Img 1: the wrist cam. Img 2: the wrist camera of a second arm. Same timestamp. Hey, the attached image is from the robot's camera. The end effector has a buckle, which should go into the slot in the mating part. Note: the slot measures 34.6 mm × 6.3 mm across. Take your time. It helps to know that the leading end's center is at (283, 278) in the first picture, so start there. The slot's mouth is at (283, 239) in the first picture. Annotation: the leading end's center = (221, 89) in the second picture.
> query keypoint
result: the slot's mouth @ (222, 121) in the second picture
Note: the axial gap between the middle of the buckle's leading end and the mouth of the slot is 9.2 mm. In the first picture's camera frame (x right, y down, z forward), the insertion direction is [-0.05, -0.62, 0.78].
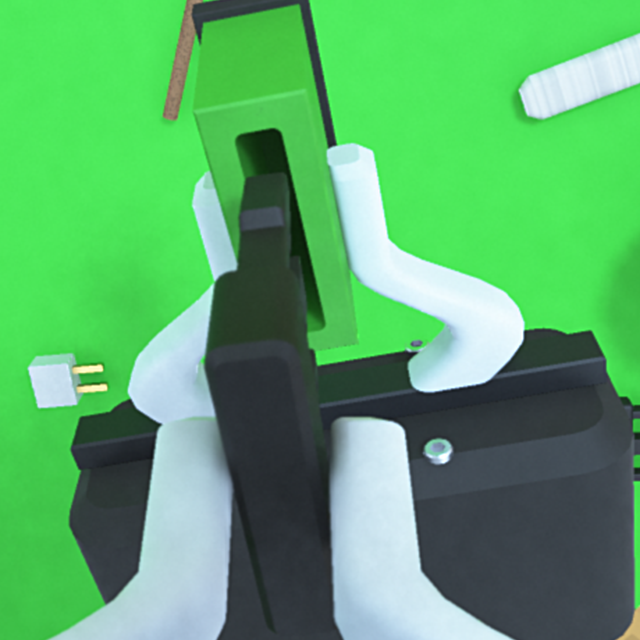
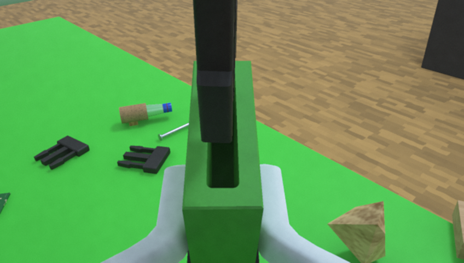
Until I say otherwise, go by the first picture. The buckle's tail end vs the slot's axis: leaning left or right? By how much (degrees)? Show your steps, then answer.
Leading end at (283, 278)
30 mm back along its center line: (281, 419)
If it were straight, that would be at (287, 439)
The difference has a component of 5.2 px left
At about 9.28 px/mm, that's 5.2 / 9.28 = 0.6 mm
Its tail end leans asin(0.6 / 30) = 1° that way, so its leading end points right
=> Left, 1°
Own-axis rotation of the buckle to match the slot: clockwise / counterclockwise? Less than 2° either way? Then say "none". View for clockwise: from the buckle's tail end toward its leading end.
Counterclockwise
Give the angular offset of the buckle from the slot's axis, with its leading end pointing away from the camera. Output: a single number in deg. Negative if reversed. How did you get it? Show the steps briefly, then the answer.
If it were straight, the buckle would be seen about 36° from end-on
It's seen about 30° from end-on
Its tail end leans 36 - 30 = 6° towards the camera, so its leading end points away from the camera
=> 6
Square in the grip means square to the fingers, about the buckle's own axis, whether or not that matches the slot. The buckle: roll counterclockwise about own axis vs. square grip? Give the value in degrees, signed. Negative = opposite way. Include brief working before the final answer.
Across its leading end, its midline runs from (263, 280) to (302, 275)
Square in the fingers, that would run from (263, 278) to (303, 278)
So it's rolled about 9° counterclockwise
=> 9
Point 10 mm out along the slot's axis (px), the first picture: (285, 281)
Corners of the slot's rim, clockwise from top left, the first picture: (232, 135), (280, 126), (327, 329), (286, 336)
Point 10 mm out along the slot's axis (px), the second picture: (222, 86)
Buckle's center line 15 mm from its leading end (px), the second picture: (220, 20)
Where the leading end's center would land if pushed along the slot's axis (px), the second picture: (221, 121)
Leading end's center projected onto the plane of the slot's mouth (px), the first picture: (281, 240)
